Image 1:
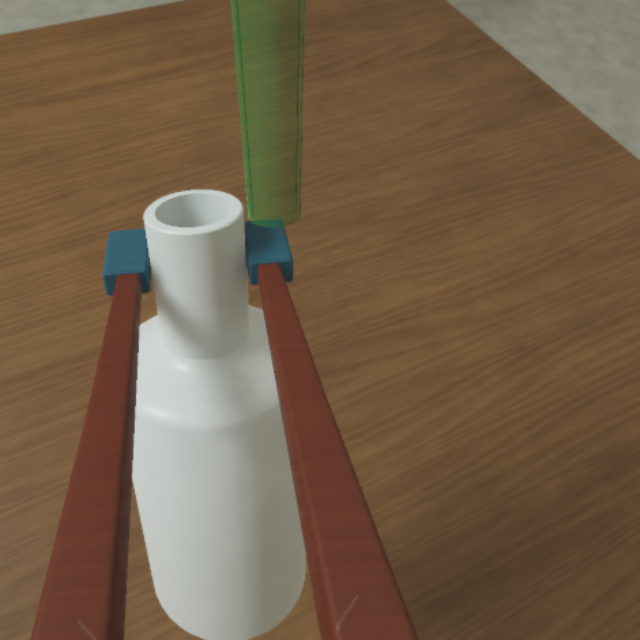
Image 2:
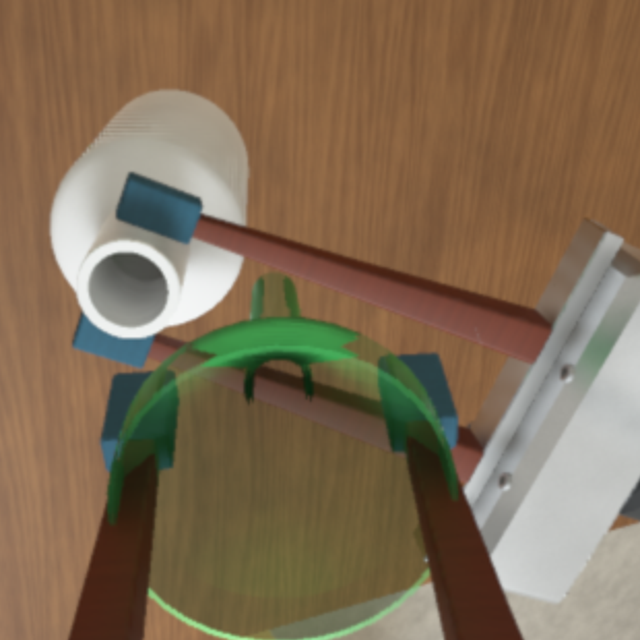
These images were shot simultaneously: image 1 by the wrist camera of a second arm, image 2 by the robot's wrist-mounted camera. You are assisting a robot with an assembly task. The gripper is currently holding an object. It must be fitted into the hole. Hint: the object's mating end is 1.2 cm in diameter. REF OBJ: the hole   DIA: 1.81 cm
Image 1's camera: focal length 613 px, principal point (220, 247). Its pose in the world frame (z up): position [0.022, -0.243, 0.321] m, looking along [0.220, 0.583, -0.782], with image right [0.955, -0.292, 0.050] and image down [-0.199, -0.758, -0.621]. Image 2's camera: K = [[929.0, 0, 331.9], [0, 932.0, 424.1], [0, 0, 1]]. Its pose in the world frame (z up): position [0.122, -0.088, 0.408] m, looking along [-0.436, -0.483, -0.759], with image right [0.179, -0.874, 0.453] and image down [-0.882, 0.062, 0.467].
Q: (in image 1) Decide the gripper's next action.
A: Shift the object 16 mm left and 28 mm to the far side. Then push it straight in.
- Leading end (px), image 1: (274, 215)
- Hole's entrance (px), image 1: (193, 209)
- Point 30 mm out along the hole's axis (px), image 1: (180, 80)
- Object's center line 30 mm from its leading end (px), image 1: (269, 46)
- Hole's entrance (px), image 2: (128, 290)
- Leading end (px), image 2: (274, 293)
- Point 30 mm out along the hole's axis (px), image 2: (109, 340)
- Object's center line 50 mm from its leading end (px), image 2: (279, 391)
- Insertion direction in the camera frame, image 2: [-0.07, -0.45, 0.89]
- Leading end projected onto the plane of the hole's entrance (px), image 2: (273, 277)
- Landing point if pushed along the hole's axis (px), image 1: (275, 267)

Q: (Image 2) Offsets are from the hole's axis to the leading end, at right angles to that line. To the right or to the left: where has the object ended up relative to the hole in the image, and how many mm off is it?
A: To the right, 31 mm

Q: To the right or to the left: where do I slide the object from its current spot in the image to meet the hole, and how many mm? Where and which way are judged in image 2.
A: To the left, 31 mm
